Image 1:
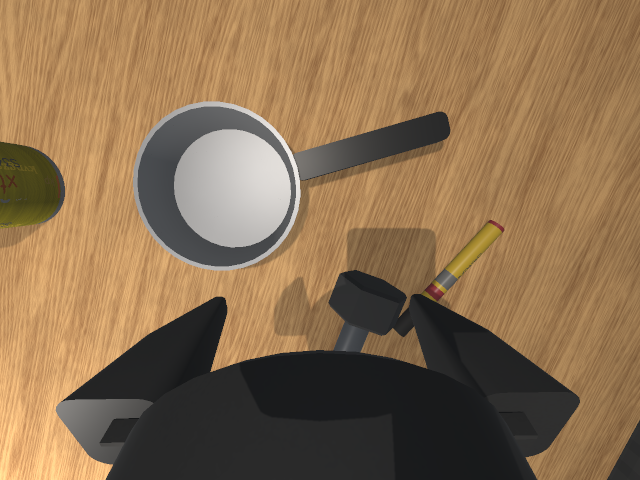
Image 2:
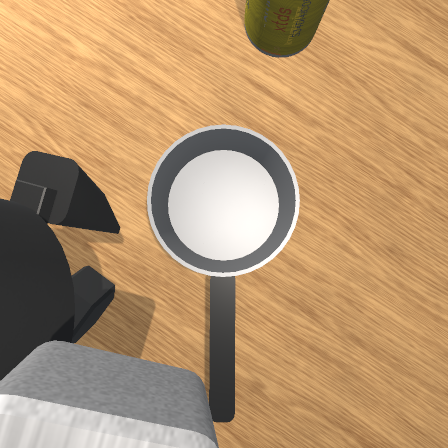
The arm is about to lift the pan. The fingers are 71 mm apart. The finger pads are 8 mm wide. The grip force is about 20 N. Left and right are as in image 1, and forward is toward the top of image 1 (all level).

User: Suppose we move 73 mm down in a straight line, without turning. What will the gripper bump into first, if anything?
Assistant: Nothing
